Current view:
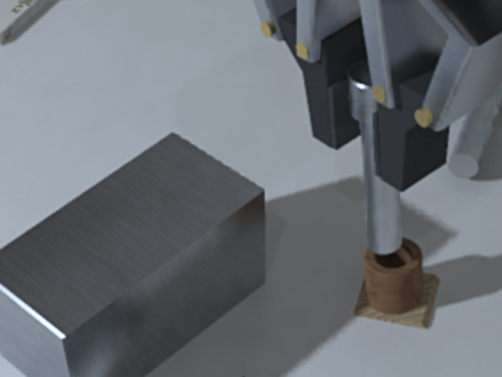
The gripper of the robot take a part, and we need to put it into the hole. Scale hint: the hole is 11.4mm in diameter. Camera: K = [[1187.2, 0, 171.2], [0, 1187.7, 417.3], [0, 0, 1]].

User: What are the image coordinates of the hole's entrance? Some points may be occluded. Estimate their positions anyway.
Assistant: (393, 255)

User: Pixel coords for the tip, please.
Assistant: (384, 242)

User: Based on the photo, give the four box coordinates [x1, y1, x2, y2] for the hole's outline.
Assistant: [374, 242, 411, 268]

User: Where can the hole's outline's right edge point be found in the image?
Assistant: (412, 254)

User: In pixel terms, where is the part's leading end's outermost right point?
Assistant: (401, 241)

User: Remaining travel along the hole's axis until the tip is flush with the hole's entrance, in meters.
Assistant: 0.0064 m

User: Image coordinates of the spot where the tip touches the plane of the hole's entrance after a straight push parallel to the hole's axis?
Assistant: (384, 257)

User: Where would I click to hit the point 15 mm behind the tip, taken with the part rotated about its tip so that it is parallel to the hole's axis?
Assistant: (382, 204)

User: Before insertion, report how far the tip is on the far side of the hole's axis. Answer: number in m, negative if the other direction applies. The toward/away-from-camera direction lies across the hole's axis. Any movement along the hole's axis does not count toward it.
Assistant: -0.0007

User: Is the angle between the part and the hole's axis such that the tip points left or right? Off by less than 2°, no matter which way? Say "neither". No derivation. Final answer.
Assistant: neither

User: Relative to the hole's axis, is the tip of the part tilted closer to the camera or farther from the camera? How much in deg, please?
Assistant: 1.0° closer
